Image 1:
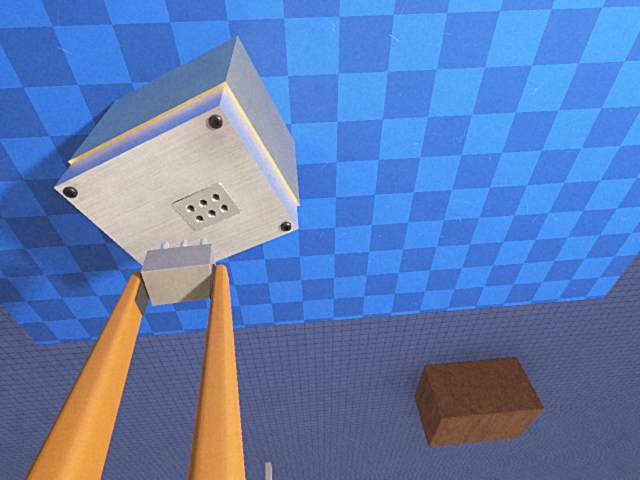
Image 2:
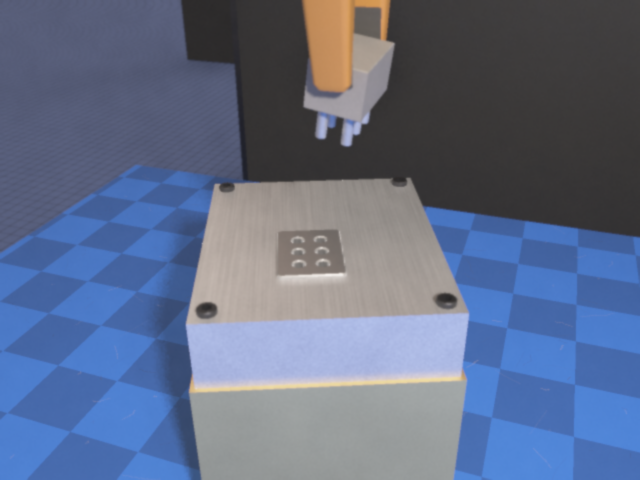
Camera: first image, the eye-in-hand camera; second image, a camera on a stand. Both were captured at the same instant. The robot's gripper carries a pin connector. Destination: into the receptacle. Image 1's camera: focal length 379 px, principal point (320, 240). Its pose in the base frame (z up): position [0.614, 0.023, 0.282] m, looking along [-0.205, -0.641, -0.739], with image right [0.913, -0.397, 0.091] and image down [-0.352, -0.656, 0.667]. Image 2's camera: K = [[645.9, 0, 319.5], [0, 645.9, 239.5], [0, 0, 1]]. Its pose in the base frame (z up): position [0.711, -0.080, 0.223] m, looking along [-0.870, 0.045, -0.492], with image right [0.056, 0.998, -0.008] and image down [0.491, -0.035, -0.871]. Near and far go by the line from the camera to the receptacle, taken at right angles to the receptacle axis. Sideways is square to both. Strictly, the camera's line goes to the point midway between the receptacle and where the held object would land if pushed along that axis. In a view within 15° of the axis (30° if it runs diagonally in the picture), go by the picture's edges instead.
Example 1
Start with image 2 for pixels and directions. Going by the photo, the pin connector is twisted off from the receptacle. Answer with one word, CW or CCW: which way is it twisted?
CW
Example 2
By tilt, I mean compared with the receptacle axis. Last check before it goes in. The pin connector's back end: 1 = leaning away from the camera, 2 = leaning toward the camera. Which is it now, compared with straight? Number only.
2
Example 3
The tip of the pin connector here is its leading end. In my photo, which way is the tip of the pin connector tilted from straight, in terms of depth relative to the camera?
Away from the camera
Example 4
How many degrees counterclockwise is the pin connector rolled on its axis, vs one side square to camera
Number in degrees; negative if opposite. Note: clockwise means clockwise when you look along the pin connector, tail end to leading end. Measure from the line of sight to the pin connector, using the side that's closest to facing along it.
-16
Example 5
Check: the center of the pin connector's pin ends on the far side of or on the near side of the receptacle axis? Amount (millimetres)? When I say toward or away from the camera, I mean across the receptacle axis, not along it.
2 mm to the near side
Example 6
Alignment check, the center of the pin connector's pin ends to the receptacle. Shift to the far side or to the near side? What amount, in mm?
2 mm to the far side
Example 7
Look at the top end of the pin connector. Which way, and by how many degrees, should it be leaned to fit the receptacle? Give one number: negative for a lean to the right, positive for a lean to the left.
+6°
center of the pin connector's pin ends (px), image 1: (186, 250)
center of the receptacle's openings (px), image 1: (207, 208)
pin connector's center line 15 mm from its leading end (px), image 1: (182, 270)
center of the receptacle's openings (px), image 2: (310, 251)
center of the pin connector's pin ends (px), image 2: (342, 128)
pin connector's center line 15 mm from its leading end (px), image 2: (348, 82)
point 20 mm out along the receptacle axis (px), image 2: (309, 198)
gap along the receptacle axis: 45 mm
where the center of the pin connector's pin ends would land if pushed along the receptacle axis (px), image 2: (341, 254)
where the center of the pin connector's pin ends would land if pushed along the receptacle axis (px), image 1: (200, 192)
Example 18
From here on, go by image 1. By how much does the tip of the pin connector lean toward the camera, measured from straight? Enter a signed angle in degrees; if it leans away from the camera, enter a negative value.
-10°
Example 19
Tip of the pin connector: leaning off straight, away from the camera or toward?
Away
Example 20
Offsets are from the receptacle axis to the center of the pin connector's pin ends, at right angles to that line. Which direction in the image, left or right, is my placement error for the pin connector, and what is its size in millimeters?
Left, 5 mm
